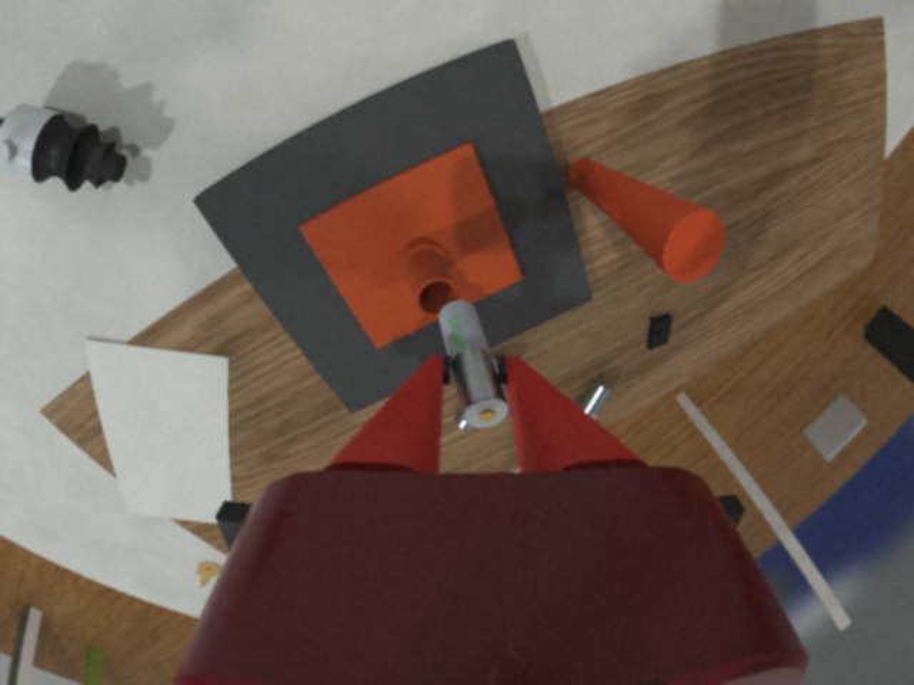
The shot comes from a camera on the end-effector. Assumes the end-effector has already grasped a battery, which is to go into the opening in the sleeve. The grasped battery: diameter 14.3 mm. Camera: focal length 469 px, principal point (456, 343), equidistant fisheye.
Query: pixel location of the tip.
(457, 314)

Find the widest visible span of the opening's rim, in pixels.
38

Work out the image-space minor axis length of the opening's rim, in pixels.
32

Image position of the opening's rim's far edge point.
(444, 312)

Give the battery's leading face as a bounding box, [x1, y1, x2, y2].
[438, 299, 475, 329]

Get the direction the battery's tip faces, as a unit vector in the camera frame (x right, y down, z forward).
[-0.18, -0.65, 0.74]

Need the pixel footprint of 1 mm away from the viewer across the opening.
2.1

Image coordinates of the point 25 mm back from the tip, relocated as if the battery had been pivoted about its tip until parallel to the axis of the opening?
(474, 353)

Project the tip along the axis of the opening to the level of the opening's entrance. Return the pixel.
(450, 300)

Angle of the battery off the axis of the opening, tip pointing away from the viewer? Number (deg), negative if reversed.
-3.8

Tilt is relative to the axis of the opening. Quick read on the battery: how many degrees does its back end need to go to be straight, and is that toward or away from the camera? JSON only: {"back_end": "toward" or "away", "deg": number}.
{"back_end": "toward", "deg": 3.8}

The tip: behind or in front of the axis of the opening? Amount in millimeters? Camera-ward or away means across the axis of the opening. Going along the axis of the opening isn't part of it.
3.5 mm behind

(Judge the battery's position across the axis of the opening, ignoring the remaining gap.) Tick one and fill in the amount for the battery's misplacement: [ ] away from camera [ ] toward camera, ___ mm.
Away from camera, 3.5 mm

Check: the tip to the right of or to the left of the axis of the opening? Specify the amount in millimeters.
4.4 mm right

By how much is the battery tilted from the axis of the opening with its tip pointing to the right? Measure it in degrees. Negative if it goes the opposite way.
4.8

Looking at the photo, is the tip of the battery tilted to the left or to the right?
To the right.
